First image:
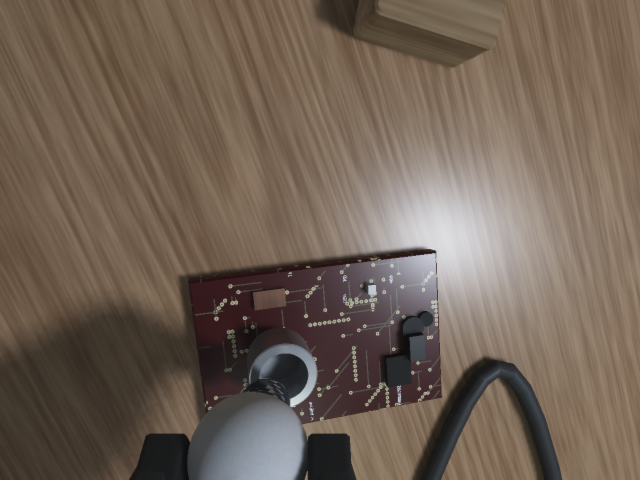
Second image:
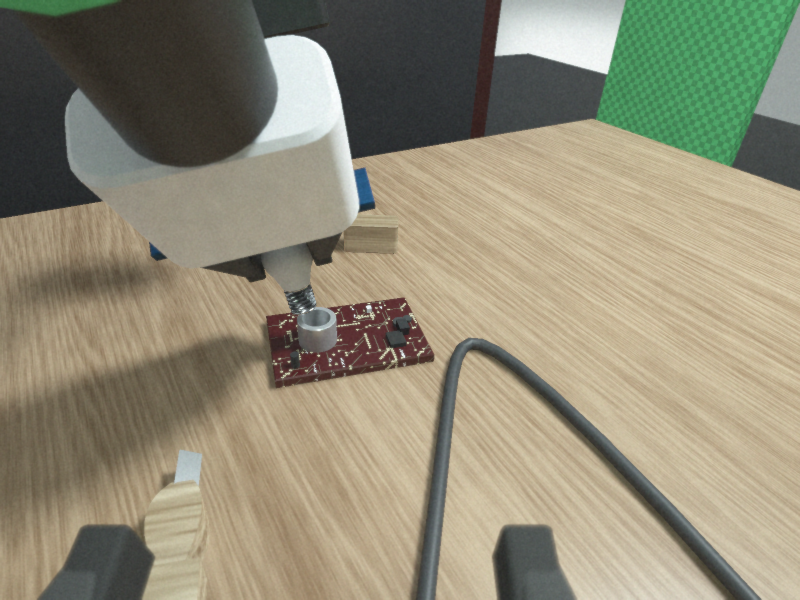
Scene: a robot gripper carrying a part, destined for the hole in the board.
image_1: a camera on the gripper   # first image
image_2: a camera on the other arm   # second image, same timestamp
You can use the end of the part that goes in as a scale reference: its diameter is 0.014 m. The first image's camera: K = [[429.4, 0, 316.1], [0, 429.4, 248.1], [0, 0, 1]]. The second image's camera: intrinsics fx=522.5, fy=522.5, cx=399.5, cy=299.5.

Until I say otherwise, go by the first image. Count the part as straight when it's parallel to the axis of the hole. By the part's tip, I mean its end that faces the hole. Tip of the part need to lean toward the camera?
Yes
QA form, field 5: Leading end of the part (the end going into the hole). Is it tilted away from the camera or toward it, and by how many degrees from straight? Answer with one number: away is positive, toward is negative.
10°
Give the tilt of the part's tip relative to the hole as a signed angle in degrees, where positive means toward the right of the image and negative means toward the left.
+10°
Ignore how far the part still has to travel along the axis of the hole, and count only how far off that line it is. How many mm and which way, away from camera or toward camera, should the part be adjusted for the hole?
1.4 mm toward the camera.
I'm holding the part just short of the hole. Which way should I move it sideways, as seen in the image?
Right.
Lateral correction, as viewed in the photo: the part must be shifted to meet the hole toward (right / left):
Right
